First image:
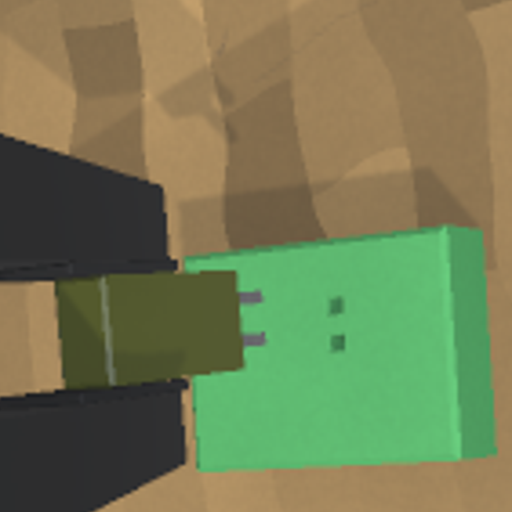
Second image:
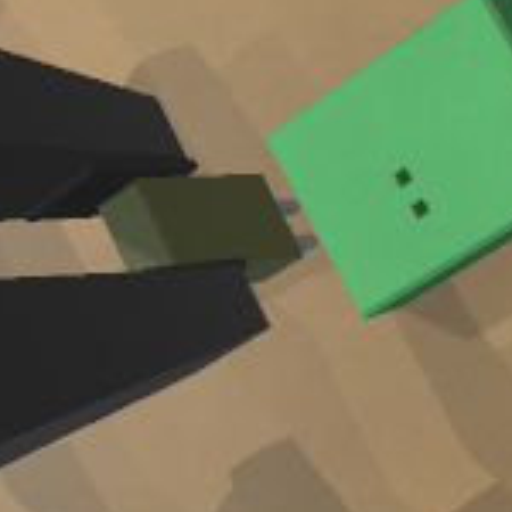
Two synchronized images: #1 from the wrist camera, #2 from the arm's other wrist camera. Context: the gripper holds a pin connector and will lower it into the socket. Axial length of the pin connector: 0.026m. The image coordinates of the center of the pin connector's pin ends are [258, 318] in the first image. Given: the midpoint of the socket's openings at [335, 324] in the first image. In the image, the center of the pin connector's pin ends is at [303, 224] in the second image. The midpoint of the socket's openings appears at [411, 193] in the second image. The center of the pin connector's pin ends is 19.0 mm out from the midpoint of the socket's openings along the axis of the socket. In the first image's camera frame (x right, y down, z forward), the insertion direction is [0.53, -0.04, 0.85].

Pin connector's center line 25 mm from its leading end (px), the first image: [90, 332]
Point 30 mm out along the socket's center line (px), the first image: [166, 320]
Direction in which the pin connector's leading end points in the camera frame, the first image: [0.53, -0.10, 0.84]
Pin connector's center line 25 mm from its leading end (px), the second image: [145, 237]
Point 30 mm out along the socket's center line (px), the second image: [260, 221]
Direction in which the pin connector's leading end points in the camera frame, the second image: [0.53, -0.10, 0.84]
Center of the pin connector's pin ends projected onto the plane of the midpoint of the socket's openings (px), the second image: [393, 206]
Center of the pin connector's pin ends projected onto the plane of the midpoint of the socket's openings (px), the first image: [357, 320]
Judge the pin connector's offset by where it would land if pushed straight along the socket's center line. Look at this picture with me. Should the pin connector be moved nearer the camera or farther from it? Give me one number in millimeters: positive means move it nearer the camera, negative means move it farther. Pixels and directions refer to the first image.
-2 mm
